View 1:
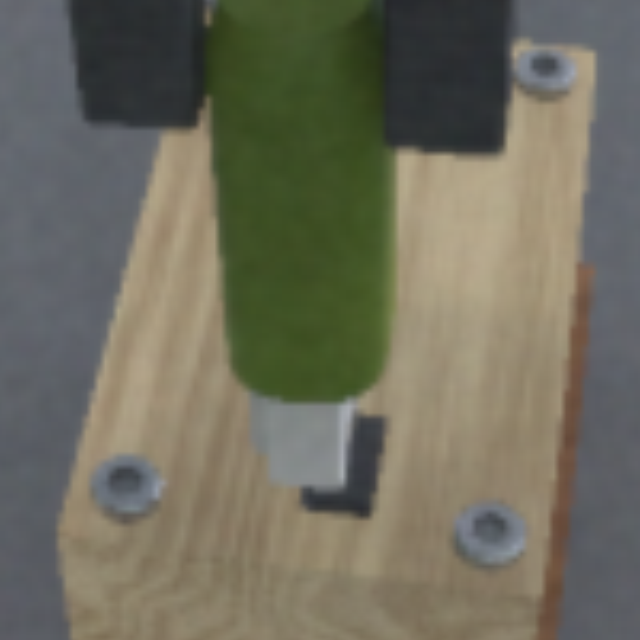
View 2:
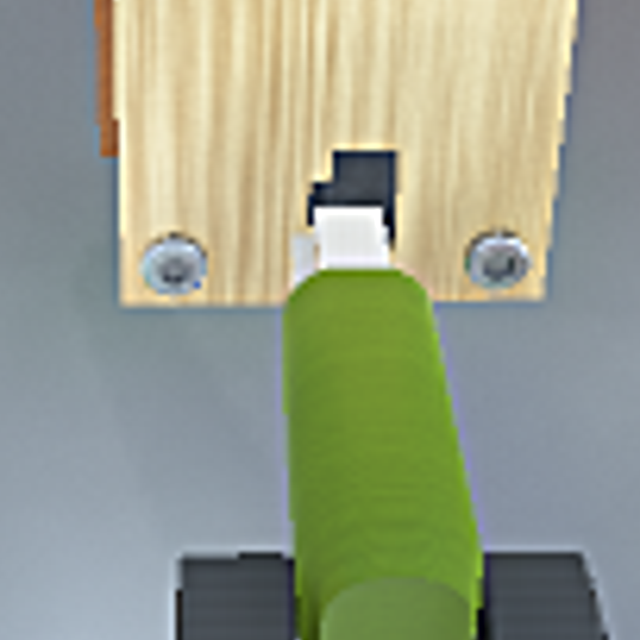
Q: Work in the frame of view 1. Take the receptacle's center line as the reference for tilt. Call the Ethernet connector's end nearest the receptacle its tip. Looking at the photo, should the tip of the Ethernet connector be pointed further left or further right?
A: It should be pointed further left.
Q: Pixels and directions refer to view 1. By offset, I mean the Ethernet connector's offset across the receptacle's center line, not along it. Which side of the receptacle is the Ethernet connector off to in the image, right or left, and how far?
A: Left, 2.7 mm
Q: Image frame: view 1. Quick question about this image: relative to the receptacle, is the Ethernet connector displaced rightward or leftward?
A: It's displaced leftward.
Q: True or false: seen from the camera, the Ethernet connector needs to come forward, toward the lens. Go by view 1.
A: False
